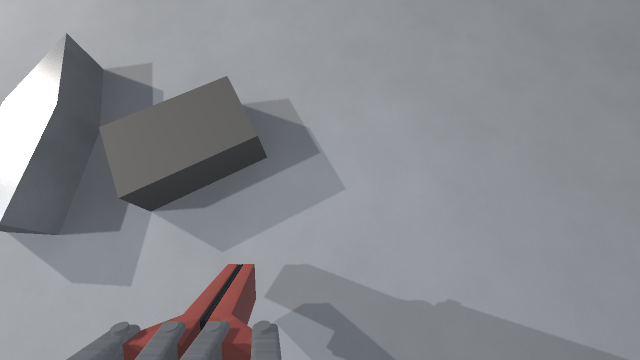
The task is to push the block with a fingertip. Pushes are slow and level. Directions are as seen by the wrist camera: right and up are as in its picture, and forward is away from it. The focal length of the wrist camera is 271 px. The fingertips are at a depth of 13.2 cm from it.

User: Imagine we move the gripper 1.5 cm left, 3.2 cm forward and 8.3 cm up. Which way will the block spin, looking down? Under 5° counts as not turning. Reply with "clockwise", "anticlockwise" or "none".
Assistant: anticlockwise
